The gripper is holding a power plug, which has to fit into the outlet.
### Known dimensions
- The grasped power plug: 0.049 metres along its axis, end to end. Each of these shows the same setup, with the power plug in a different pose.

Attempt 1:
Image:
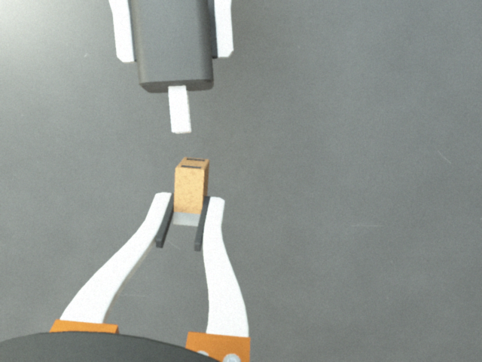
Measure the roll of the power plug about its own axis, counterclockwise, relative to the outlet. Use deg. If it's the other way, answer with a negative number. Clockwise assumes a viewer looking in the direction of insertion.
+6
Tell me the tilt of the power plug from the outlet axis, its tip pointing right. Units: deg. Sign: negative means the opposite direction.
+7
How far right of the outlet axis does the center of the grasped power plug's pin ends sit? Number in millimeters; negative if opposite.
-5
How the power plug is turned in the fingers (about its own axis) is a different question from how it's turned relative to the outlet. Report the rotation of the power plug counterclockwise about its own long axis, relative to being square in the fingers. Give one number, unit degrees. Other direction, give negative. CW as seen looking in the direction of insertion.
0
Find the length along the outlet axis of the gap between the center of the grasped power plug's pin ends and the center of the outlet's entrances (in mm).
13 mm

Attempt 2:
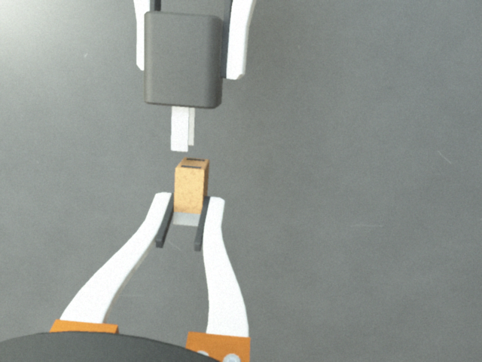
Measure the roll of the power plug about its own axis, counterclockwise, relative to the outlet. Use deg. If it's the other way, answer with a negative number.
-2
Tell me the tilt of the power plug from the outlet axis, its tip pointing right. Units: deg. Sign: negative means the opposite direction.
+1
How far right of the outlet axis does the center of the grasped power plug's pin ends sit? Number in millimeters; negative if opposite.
-5
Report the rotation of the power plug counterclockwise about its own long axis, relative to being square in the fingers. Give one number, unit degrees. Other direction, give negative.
+21
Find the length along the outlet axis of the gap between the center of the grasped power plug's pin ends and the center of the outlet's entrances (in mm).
6 mm

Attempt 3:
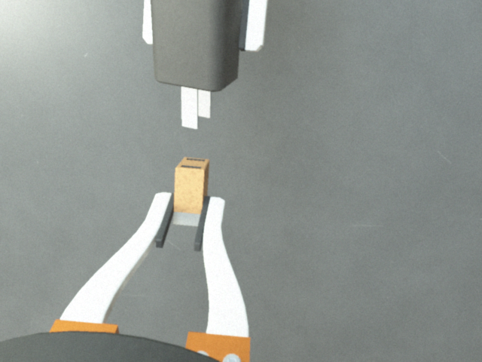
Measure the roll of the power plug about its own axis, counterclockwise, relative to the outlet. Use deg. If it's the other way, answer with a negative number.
-16
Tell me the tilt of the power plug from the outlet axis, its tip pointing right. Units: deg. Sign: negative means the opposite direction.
+3
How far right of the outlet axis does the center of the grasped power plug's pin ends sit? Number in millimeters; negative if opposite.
+1
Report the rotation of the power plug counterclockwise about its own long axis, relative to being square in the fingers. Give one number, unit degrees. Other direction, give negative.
-7
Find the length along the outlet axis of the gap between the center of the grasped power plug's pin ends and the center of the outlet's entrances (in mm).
17 mm

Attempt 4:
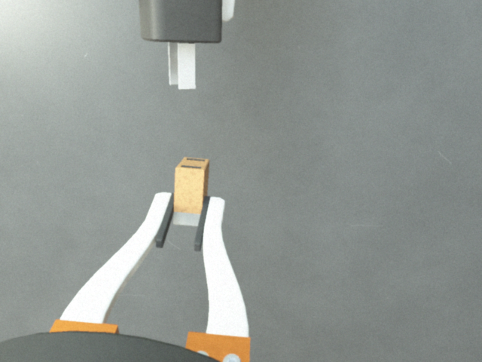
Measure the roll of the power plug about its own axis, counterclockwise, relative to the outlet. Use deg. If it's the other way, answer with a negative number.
+28
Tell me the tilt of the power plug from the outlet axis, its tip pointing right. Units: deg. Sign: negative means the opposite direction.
+3
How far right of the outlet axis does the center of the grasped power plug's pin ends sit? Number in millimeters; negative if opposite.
-6
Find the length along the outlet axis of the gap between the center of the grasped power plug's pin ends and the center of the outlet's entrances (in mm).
30 mm

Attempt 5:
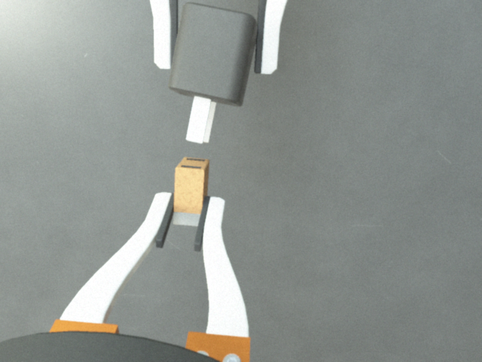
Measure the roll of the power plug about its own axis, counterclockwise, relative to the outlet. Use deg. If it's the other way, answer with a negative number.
-5
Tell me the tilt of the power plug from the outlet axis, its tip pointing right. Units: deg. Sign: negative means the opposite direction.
-8
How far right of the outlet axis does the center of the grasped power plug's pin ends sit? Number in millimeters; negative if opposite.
+1
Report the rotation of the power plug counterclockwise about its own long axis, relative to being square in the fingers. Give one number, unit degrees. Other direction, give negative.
-10
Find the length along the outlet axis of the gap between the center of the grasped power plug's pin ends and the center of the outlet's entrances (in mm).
9 mm

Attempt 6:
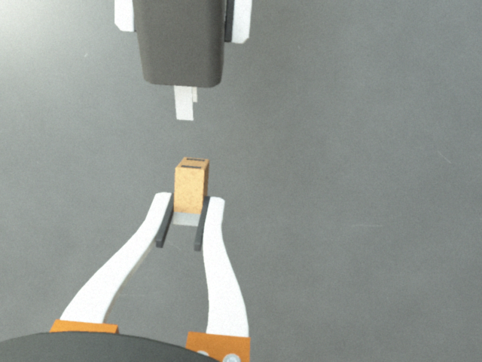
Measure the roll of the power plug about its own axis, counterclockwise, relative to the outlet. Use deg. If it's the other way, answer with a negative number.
+2
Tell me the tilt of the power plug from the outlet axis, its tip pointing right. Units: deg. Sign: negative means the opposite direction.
+5
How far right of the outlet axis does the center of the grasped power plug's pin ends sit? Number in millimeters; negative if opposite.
-3
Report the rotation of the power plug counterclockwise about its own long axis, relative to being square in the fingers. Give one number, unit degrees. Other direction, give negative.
-9
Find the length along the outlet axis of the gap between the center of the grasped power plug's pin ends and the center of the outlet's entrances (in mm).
21 mm

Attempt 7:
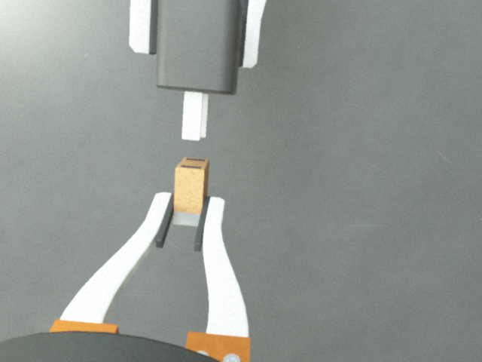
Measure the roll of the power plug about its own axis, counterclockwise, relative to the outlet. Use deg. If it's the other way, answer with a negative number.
-3
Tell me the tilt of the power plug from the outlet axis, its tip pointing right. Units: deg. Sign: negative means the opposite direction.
-1
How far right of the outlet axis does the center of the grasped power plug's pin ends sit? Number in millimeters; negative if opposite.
0
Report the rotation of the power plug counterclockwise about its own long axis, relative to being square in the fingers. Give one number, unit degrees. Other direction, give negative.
-31
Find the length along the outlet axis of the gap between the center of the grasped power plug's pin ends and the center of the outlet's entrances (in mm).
12 mm

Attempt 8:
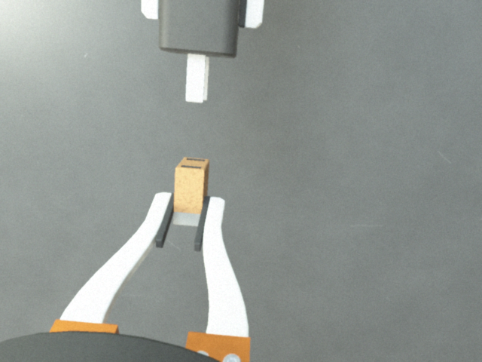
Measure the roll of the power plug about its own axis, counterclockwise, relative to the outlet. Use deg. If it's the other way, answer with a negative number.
0
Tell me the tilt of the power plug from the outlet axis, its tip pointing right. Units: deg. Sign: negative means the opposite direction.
0
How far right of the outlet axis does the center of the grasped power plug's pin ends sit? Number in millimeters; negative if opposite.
0
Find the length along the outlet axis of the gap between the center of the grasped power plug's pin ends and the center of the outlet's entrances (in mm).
25 mm
